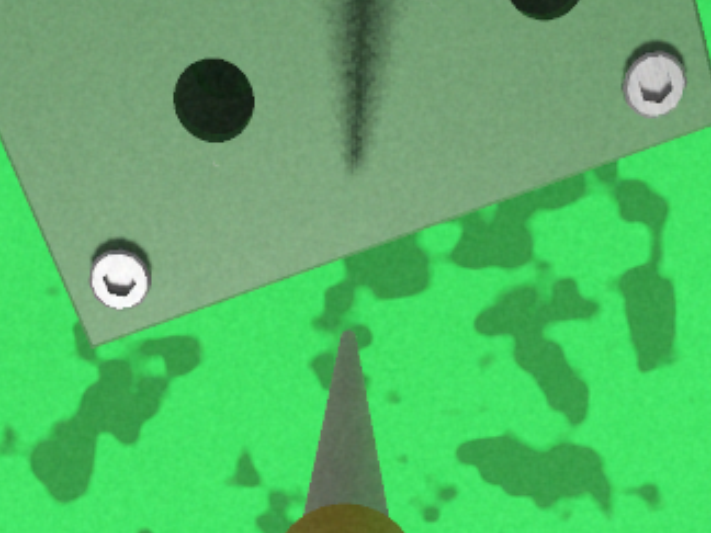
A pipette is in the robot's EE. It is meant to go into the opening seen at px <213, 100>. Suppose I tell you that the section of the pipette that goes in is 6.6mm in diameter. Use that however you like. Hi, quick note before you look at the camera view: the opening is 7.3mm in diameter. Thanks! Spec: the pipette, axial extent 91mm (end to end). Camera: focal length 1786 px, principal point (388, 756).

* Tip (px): (348, 337)
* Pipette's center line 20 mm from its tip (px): (347, 425)
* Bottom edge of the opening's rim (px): (215, 142)
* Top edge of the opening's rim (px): (212, 57)
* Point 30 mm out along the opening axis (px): (192, 166)

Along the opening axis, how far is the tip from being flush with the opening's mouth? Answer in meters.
Can't tell exactly from nearly end-on: about 0.0040 to 0.0220 m. A side view would help.
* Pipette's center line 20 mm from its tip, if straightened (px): (351, 411)
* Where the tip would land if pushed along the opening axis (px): (345, 281)

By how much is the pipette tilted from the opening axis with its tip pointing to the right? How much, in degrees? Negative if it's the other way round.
+1.0

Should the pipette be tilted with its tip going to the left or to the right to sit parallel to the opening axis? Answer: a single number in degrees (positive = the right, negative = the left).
-1.0

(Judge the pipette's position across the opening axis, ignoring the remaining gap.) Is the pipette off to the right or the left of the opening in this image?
The right

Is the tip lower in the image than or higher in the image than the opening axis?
Lower

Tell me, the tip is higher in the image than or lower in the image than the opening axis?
Lower

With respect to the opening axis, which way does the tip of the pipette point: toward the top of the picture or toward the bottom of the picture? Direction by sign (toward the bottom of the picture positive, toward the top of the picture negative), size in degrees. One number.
-3.2

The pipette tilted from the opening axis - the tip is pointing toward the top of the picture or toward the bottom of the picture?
Up
